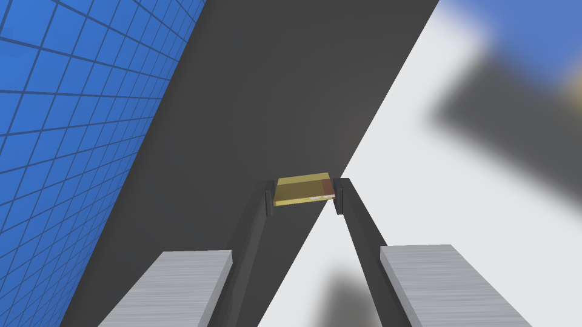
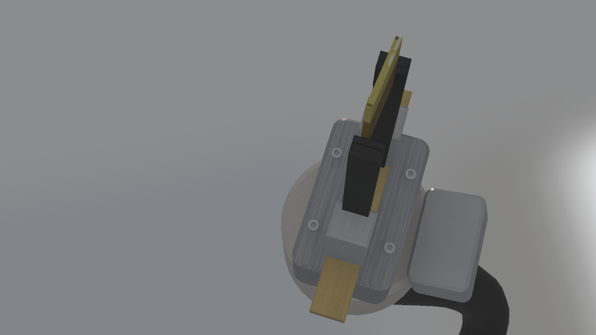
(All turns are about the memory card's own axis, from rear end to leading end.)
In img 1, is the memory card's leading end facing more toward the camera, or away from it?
Away
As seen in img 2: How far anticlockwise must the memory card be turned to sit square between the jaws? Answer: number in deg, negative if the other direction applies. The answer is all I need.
6
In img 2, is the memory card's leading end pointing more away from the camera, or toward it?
Toward
